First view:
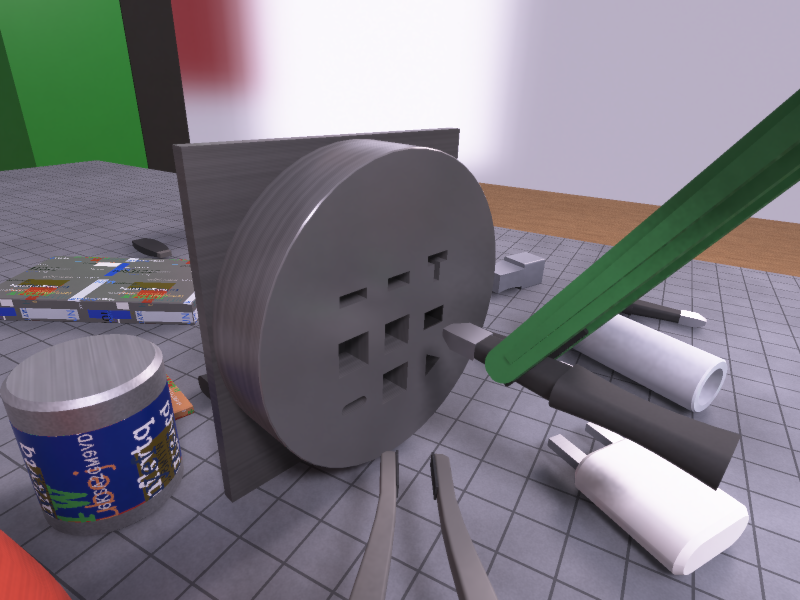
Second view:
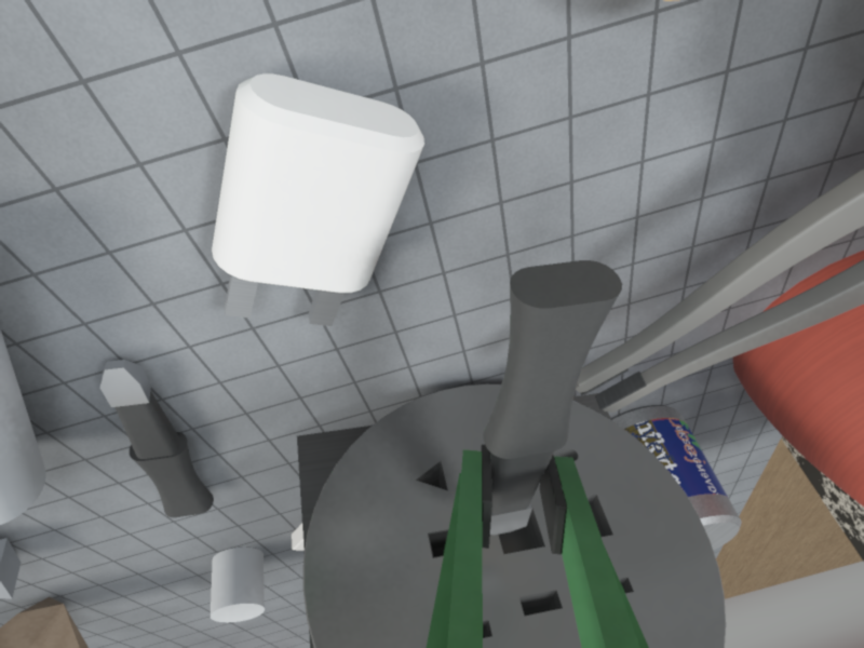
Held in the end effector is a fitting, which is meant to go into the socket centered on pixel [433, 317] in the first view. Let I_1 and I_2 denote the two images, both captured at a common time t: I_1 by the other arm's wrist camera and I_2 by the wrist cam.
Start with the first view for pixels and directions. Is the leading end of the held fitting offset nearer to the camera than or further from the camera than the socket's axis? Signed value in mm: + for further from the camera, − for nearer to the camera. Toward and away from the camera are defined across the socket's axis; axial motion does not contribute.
-12.5

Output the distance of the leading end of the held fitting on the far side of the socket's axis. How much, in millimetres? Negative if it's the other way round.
-12.5

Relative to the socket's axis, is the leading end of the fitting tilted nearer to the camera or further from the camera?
nearer

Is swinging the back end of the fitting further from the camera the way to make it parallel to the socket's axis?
no

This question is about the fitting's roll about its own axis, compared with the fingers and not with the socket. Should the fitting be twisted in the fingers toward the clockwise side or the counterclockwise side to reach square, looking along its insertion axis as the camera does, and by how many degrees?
the clockwise side, 18 degrees
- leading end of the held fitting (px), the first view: (446, 329)
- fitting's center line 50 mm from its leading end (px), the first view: (582, 393)
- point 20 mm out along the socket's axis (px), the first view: (475, 335)
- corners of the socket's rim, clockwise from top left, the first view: (425, 313), (443, 305), (441, 320), (424, 329)
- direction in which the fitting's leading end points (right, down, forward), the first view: [-0.73, -0.34, 0.59]
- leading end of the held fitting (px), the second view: (500, 528)
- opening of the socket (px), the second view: (449, 541)
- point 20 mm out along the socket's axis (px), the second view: (455, 511)
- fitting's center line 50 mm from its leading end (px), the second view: (529, 419)
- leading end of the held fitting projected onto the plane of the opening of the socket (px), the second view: (493, 550)
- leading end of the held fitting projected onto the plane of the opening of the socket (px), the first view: (414, 315)

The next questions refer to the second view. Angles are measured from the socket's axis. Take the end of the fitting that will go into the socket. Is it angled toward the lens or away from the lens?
Toward the lens
